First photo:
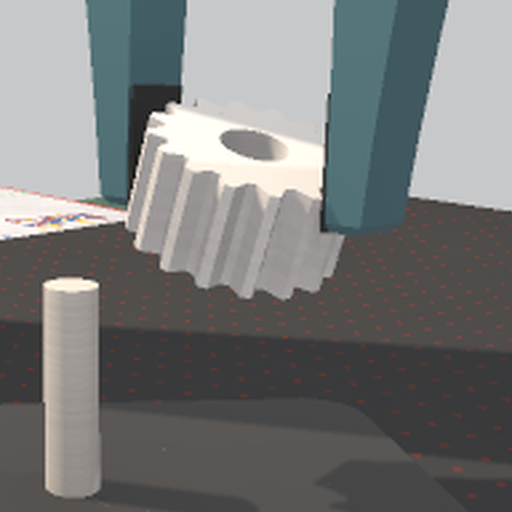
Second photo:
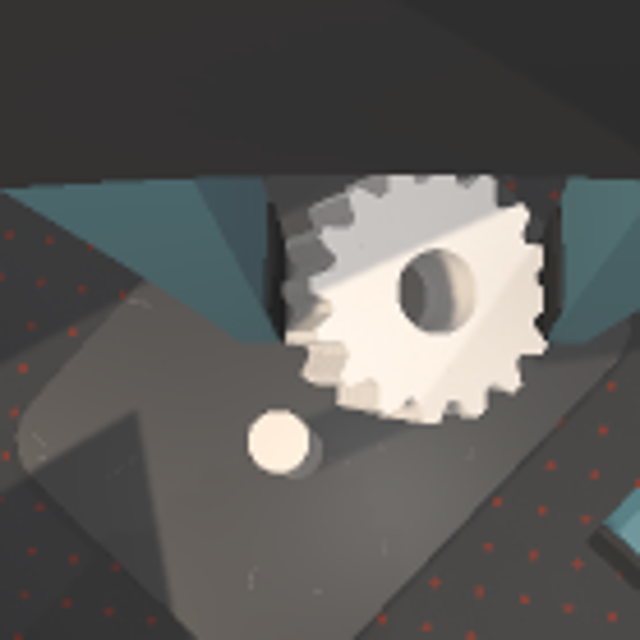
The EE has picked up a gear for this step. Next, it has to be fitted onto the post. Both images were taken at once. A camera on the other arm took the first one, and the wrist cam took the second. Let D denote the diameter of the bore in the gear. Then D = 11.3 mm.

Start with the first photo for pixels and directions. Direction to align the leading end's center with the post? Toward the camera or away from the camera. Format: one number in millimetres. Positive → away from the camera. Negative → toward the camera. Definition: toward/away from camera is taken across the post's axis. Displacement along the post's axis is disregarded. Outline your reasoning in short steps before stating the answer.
Leading end at (227, 241), post at (71, 284)
Gap along the axis ≈ 6.5 mm
Pushed straight on, it lands at (227, 278)
Its miss has a component of 9.6 px away from the camera
Scale that way ≈ 1.38 px/mm
Offset = 9.6 / 1.38 = 7.0 mm
Answer: -7.0
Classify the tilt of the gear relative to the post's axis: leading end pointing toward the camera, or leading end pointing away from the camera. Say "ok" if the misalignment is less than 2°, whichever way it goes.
Away
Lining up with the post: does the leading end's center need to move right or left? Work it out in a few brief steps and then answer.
Leading end at (227, 241), post at (71, 284)
Gap along the axis ≈ 6.5 mm
Pushed straight on, it lands at (227, 278)
Its miss has a component of 156.0 px right
Scale that way ≈ 6.07 px/mm
Offset = 156.0 / 6.07 = 25.7 mm
Answer: Left
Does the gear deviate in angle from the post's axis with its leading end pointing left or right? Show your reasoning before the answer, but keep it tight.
Leading end at (227, 241)
10 mm back along its center line: (242, 189)
If it were straight, that would be at (228, 182)
The difference has a component of 12.7 px right
At about 6.24 px/mm, that's 12.7 / 6.24 = 2.0 mm
Its tail end leans asin(2.0 / 10) = 12° that way, so its leading end points left
Answer: Left
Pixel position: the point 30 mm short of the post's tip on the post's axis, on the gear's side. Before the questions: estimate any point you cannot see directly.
(69, 106)
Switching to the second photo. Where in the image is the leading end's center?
(390, 297)
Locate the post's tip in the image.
(278, 441)
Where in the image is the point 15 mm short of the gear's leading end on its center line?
(429, 292)
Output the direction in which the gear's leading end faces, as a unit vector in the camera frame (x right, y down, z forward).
[-0.34, -0.20, 0.92]
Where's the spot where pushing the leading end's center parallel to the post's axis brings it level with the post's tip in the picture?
(390, 304)
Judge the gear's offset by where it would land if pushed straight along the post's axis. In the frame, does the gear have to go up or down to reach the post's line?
It has to go down in the frame.
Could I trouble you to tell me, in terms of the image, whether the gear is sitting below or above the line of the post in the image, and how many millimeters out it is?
Above, 20.7 mm
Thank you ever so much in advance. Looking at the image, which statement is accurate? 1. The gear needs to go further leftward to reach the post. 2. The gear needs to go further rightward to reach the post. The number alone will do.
1
